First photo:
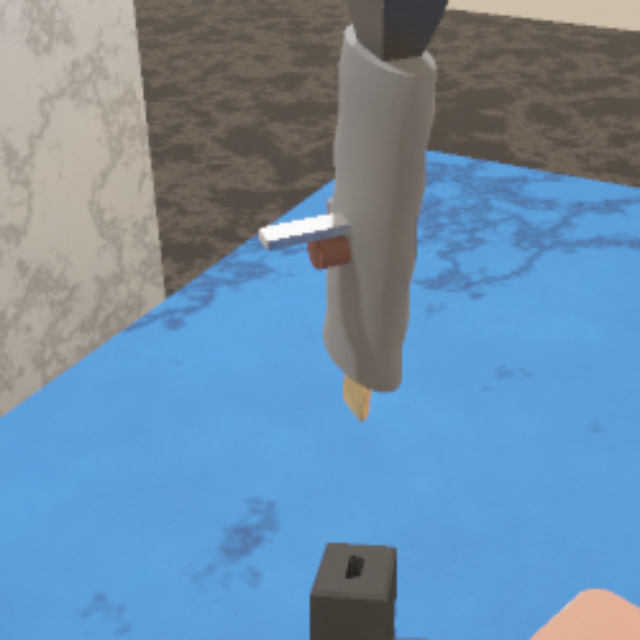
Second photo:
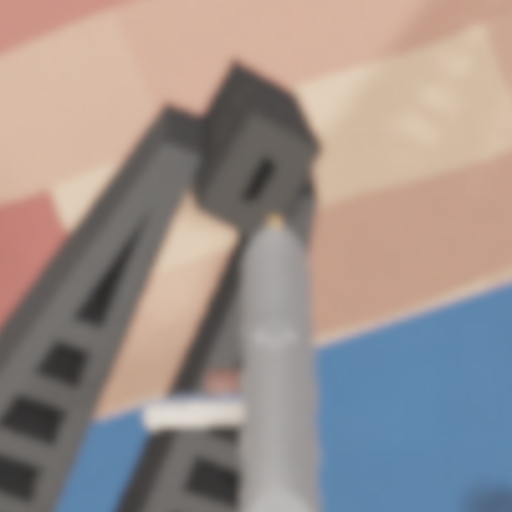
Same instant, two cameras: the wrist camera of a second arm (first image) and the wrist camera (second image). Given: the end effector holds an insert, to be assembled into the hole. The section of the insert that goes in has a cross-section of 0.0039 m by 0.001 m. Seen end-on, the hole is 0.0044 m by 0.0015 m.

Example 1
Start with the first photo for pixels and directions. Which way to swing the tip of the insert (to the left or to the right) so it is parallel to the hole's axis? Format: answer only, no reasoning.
Right

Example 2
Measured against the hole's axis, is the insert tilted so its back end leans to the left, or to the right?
Right

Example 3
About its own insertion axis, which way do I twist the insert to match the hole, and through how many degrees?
Clockwise, through 35 degrees.

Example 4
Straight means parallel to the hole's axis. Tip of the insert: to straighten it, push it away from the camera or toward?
Toward

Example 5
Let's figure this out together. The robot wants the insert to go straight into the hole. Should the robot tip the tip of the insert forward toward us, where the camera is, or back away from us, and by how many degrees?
Forward toward us, 21 degrees.

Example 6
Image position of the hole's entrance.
(355, 567)

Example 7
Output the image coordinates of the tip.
(356, 410)

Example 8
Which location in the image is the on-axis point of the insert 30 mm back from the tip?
(384, 102)

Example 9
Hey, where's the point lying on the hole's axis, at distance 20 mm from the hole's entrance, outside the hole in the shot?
(356, 366)

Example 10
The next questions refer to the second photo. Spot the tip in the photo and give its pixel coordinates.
(277, 233)

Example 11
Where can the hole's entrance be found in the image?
(259, 180)

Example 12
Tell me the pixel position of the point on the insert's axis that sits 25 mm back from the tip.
(280, 451)

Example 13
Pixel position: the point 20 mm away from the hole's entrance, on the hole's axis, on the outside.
(282, 248)

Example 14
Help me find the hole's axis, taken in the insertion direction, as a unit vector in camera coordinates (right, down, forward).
[-0.09, -0.36, 0.93]

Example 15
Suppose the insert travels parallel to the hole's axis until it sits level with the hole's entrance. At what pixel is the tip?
(259, 181)

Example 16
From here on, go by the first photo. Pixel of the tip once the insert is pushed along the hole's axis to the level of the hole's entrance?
(355, 567)

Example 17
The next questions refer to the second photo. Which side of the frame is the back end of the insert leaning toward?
Left

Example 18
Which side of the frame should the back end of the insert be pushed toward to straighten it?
Right
